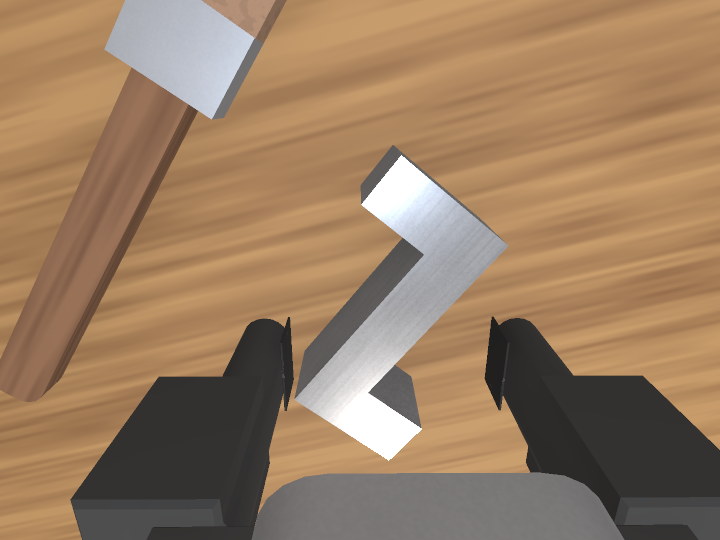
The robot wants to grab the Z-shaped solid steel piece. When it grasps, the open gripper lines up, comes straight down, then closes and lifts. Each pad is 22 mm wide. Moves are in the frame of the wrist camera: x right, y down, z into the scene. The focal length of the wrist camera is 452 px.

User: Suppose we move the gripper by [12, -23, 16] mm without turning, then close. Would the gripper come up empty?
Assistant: No.
